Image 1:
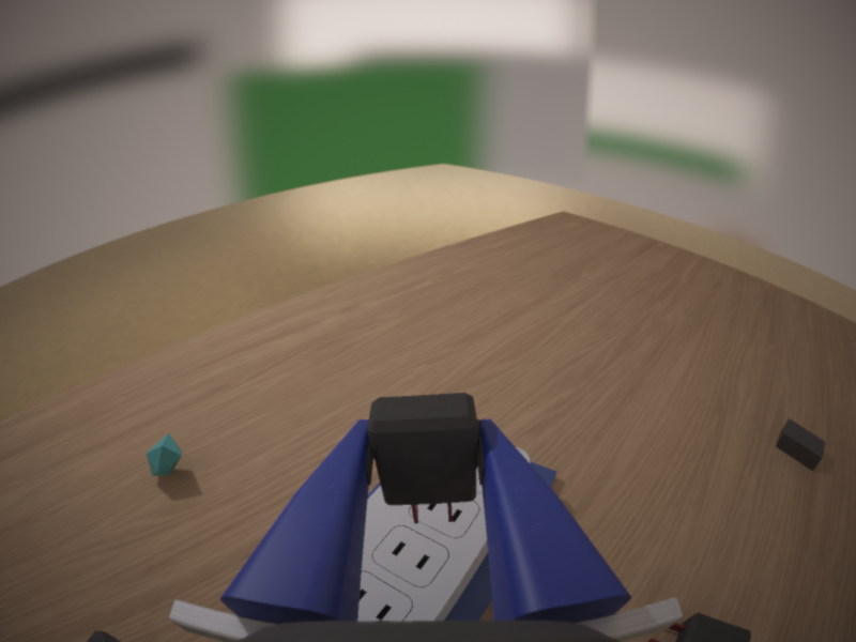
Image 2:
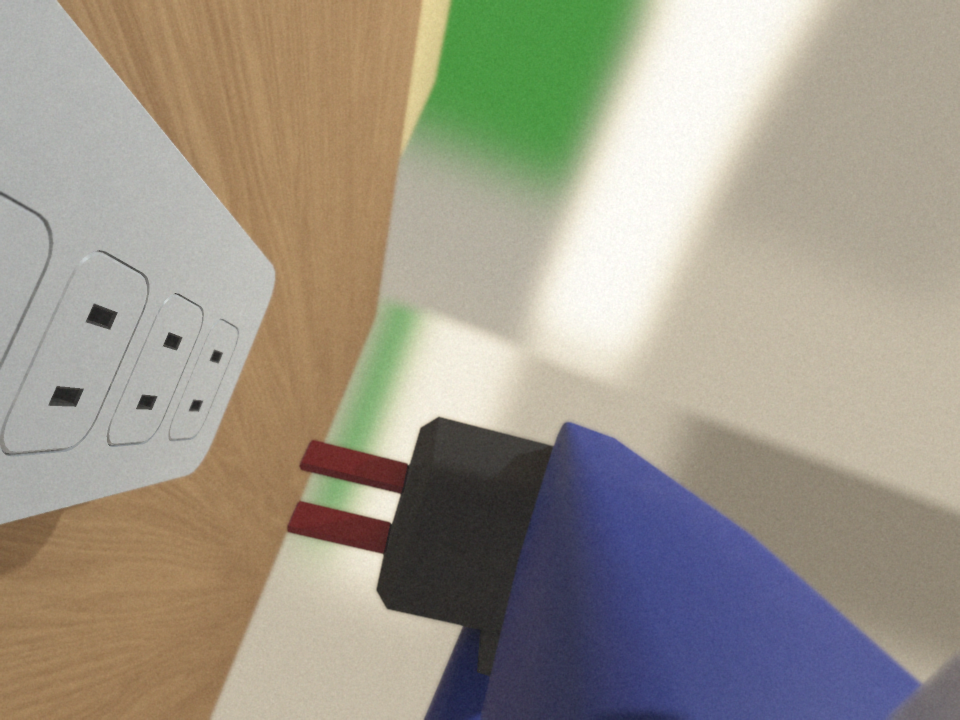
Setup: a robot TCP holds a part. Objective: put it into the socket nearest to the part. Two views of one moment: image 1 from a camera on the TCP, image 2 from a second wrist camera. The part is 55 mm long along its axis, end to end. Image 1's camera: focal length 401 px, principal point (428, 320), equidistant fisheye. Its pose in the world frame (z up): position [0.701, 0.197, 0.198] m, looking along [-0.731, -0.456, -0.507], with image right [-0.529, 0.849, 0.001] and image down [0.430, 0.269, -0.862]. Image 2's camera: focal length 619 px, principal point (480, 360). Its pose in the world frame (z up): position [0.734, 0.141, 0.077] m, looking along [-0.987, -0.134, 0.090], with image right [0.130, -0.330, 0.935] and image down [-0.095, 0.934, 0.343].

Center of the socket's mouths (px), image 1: (410, 555)
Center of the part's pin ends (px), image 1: (433, 516)
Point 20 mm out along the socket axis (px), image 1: (409, 534)
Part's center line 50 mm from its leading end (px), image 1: (422, 419)
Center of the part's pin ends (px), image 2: (297, 485)
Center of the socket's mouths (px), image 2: (84, 356)
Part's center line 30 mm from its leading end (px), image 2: (478, 528)
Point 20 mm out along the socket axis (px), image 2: (215, 401)
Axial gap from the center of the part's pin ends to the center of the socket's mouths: 35.5 mm
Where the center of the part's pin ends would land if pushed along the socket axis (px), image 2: (76, 410)
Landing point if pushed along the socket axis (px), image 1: (432, 556)

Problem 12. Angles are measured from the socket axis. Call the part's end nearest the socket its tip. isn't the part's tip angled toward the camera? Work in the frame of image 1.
yes

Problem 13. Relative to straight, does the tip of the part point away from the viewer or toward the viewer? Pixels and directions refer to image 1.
toward

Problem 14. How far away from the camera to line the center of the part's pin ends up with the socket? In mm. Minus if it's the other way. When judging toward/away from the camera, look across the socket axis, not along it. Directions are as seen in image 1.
0.9

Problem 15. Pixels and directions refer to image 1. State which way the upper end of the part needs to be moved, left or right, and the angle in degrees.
Right, 4 degrees

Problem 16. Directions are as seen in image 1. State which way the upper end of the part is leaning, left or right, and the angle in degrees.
Left, 4 degrees

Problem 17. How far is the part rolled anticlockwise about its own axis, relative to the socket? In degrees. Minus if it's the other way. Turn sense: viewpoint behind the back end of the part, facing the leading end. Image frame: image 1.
32

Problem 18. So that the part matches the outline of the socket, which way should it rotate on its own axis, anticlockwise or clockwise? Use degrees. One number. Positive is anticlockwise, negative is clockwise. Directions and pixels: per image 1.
-32

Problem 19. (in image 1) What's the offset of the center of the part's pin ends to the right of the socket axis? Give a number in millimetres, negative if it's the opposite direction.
9.6

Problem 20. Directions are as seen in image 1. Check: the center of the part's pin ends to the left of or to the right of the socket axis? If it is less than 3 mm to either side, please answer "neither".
Right

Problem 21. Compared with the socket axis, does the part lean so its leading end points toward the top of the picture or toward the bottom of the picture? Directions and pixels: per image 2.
Down
